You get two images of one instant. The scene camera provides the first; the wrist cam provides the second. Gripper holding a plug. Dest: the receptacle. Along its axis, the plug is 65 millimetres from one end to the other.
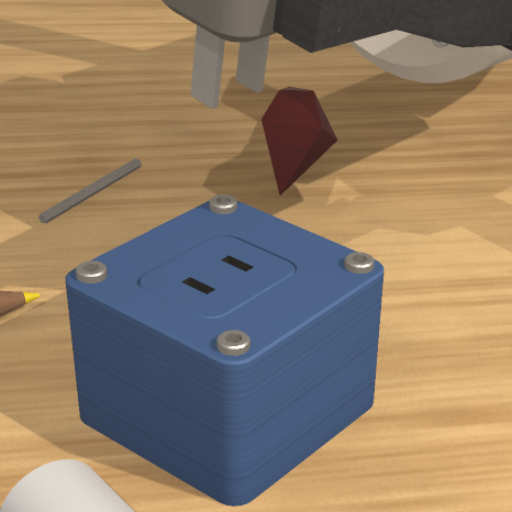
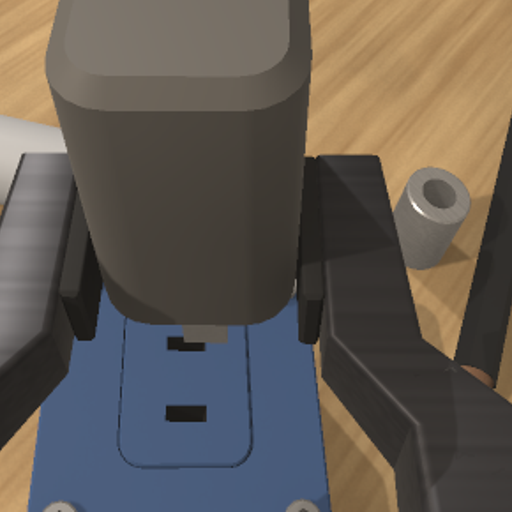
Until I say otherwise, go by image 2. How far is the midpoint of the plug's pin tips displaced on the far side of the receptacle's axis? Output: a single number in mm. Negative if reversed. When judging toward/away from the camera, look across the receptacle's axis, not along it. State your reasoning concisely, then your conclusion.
Image 2: lower end at [208, 296], receptacle at [186, 377]
Image 1: lower end at [226, 94], receptacle at [218, 274]
Let g be the gap along the axis, d the offset away from image 2's camera, and s the offset to the right in image 2
s ≈ 0.8 mm
In image 2 it looks 11.4 mm out along the axis: 0.36 g + 0.93 d - 0.01 s = 11.4
In image 1 it looks 36.2 mm out along the axis: 0.86 g - 0.3 d + 0.42 s = 36.2
Solving: g = 40.5 mm, d = -3.4 mm
Answer: -3.4

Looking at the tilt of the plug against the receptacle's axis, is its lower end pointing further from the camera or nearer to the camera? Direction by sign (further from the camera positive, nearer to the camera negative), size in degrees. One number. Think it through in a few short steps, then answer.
Lower end at [208, 296]
50 mm back along its center line: [189, 89]
If it were straight, that would be at [252, 86]
The difference has a component of 13.0 px nearer to the camera
At about 7.01 px/mm, that's 13.0 / 7.01 = 1.9 mm
Its tail end leans asin(1.9 / 50) = 2° that way, so its lower end points further from the camera
Answer: 2

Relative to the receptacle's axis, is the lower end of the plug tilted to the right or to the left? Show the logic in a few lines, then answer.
Lower end at [208, 296]
50 mm back along its center line: [189, 89]
If it were straight, that would be at [252, 86]
The difference has a component of 60.6 px to the left
At about 9.07 px/mm, that's 60.6 / 9.07 = 6.7 mm
Its tail end leans asin(6.7 / 50) = 8° that way, so its lower end points to the right
Answer: Right
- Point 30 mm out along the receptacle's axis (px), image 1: [215, 149]
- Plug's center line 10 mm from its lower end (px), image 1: [231, 48]
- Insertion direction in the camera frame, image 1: [-0.06, 0.80, 0.60]
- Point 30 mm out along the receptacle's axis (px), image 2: [200, 305]
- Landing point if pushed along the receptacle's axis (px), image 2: [186, 397]
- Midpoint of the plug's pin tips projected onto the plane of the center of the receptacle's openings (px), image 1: [228, 268]

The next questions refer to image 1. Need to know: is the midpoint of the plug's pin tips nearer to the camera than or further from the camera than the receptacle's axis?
Further
